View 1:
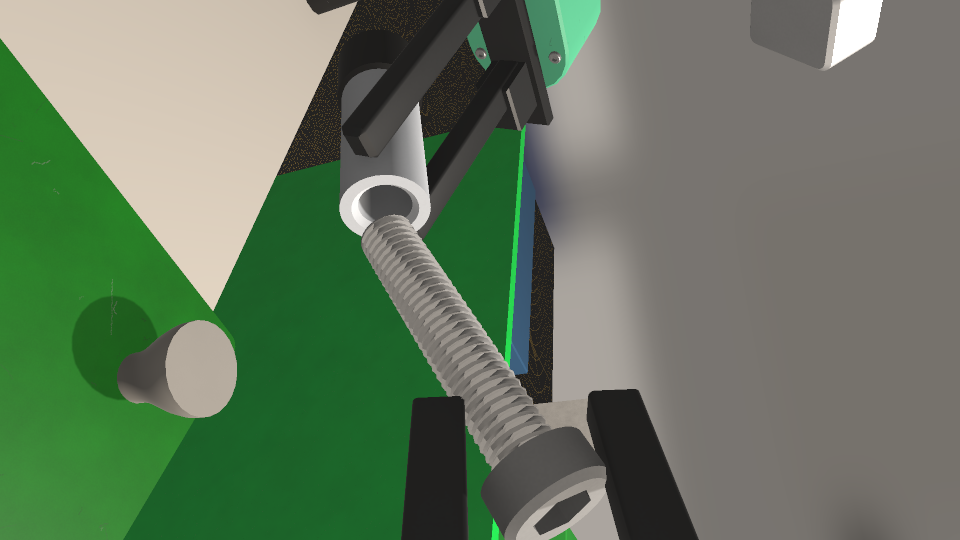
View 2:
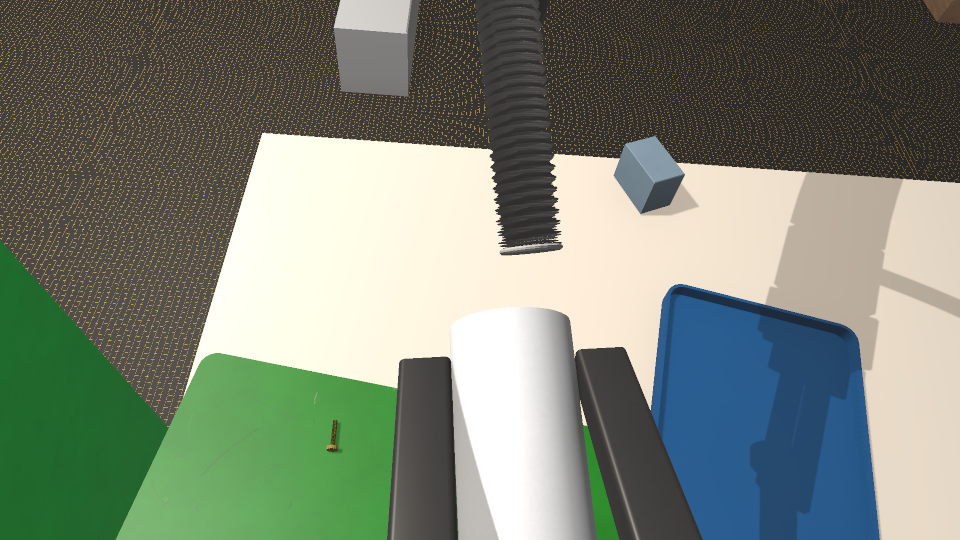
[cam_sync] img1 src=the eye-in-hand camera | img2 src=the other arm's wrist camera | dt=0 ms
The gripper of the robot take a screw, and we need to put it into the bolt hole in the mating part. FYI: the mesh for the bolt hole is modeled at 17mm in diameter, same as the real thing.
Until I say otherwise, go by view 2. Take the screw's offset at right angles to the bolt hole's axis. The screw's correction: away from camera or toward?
Away from the camera.
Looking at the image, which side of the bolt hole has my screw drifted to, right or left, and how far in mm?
Right, 6.8 mm
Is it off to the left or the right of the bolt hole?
right
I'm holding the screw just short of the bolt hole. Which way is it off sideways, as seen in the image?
Right.
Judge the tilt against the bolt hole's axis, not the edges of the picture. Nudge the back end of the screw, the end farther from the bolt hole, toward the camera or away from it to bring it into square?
Away from it
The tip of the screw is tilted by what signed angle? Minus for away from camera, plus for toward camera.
-21°
